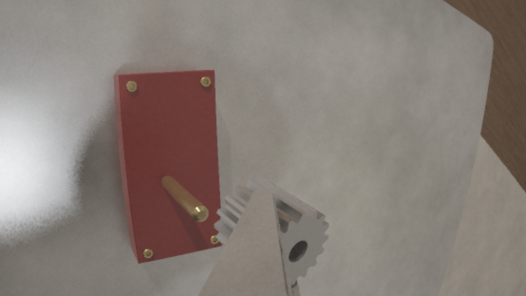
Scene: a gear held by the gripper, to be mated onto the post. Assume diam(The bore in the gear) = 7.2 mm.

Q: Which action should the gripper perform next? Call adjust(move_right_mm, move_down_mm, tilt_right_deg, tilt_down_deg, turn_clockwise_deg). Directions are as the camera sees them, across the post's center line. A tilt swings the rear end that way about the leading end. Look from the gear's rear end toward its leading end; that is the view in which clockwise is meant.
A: adjust(-7.0, 7.3, -11, -11, 0)
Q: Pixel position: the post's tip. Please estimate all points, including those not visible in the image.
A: (201, 215)
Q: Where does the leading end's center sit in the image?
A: (247, 214)
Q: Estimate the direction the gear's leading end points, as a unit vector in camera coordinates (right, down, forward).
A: [-0.65, -0.29, 0.70]
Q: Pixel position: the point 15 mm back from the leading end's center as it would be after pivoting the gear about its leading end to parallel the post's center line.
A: (271, 231)
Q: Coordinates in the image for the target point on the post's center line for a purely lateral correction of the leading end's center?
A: (228, 239)
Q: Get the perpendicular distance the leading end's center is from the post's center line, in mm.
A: 10
